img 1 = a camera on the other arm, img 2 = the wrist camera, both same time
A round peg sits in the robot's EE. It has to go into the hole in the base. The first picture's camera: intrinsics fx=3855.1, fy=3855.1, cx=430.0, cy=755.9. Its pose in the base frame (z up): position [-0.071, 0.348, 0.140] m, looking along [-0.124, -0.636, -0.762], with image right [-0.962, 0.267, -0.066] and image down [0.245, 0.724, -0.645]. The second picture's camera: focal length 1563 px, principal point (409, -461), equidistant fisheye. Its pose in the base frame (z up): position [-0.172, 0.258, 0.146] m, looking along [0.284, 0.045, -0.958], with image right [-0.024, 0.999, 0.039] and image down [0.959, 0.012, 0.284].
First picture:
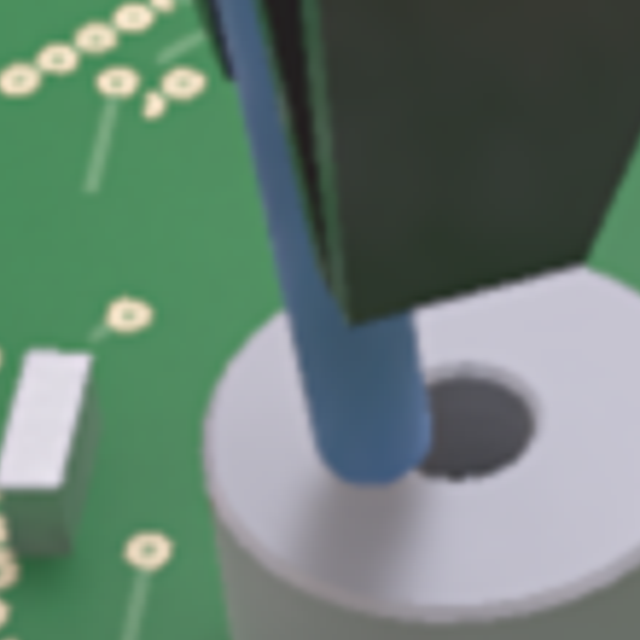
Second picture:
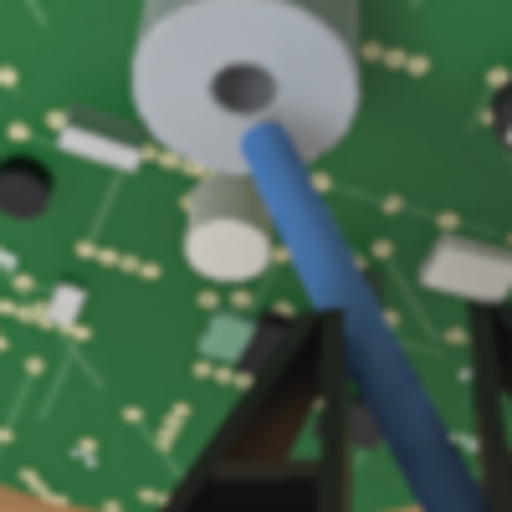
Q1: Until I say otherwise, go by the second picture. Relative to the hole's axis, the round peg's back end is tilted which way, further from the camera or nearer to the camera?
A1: further

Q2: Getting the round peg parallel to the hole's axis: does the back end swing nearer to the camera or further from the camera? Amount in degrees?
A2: 3.9 degrees nearer

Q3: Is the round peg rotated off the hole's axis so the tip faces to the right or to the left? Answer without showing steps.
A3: left

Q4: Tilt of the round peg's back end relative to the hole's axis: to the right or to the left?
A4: right

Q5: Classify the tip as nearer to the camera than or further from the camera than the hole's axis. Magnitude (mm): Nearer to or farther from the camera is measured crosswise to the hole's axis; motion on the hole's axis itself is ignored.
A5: 3 mm further
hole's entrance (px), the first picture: (460, 421)
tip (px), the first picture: (371, 432)
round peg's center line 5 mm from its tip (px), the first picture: (361, 373)
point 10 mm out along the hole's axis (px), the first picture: (442, 214)
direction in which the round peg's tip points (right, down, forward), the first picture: [0.06, 0.32, 0.94]
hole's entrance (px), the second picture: (245, 91)
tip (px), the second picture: (264, 140)
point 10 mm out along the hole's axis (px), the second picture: (238, 166)
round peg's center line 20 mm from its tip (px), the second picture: (350, 312)
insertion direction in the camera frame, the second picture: [-0.04, -0.28, 0.96]
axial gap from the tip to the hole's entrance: 2 mm
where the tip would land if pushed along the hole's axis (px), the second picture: (265, 125)
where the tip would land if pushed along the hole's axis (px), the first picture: (376, 473)
